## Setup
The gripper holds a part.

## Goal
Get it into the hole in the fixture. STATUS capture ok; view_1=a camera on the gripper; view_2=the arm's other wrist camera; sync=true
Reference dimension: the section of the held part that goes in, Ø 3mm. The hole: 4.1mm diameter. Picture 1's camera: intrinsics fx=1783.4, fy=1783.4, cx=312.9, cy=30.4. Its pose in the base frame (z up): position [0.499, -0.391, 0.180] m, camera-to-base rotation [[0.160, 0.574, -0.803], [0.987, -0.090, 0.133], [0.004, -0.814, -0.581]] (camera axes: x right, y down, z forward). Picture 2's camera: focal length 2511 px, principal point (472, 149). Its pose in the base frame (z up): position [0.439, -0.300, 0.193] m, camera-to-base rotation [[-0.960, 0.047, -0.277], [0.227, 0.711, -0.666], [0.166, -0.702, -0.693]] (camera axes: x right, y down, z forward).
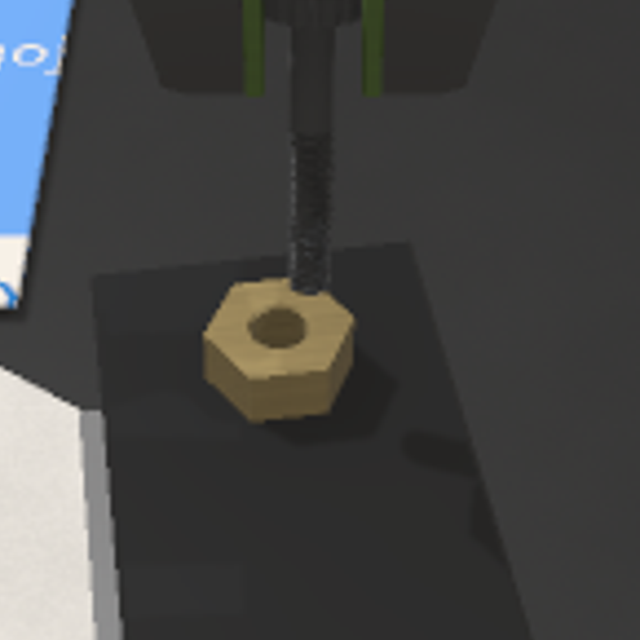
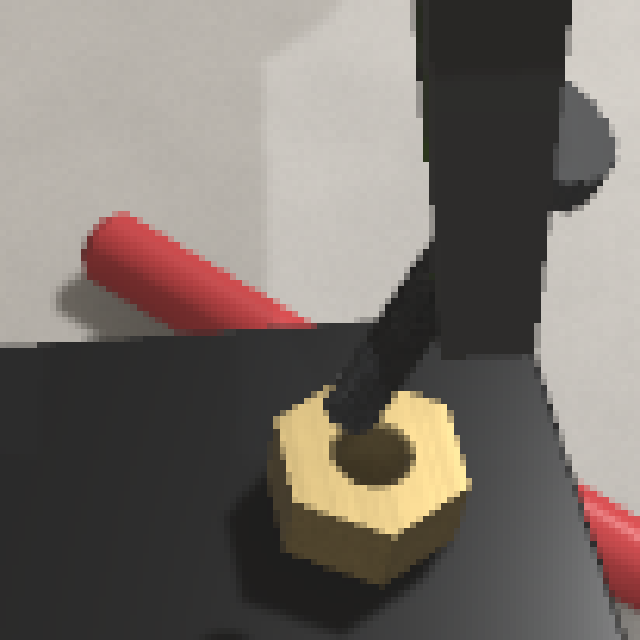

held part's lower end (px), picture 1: (309, 286)
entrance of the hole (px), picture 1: (279, 325)
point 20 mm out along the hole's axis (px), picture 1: (277, 105)
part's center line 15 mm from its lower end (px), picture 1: (312, 82)
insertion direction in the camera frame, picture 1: [0.00, 0.81, 0.58]
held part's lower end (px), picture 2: (349, 411)
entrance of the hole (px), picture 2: (372, 452)
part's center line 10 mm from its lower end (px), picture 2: (432, 289)
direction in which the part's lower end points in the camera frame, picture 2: [-0.43, 0.65, 0.62]
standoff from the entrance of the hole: 5.9 mm
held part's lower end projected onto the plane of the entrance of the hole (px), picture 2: (334, 483)
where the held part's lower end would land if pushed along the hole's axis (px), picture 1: (309, 347)
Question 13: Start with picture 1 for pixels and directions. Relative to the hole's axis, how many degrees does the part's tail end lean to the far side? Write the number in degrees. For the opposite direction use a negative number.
16
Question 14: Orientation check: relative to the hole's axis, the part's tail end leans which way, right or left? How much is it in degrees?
right, 1 degree
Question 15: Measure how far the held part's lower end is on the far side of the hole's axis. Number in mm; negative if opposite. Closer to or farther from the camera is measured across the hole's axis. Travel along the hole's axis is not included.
-2.1
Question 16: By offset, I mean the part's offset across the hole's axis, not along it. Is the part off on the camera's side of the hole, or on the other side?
the camera's side
